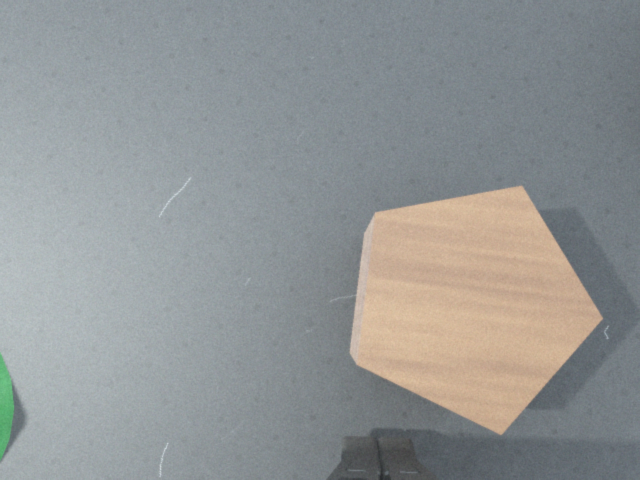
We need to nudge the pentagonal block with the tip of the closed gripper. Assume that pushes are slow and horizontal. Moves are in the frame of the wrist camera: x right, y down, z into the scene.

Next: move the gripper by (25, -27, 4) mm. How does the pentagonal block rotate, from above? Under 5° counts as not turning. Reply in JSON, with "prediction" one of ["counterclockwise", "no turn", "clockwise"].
{"prediction": "counterclockwise"}
